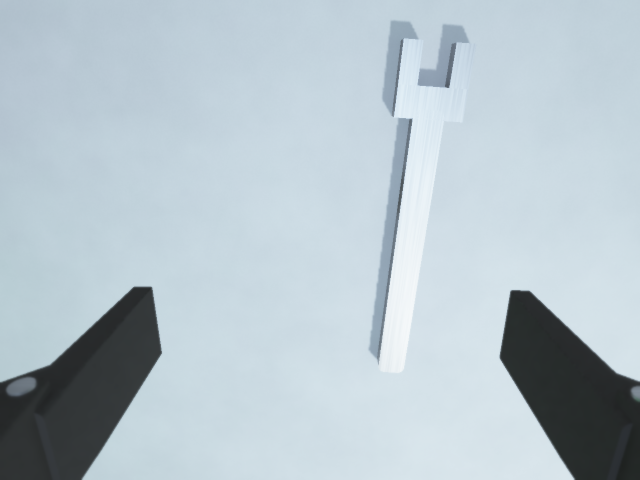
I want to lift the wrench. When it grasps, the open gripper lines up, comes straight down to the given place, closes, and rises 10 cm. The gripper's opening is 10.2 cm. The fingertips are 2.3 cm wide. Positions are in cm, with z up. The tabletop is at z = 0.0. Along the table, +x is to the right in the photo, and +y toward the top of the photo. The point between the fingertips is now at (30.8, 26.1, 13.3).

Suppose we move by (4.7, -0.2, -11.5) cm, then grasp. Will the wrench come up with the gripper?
No

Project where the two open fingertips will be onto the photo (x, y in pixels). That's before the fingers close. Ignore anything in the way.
(322, 216) and (512, 217)

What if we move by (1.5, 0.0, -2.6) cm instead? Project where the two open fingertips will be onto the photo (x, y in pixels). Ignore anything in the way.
(228, 283) and (521, 286)

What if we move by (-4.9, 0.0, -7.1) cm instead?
(108, 238) and (334, 239)

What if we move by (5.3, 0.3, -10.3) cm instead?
(333, 212) and (534, 213)

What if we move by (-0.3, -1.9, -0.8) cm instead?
(165, 358) and (478, 363)
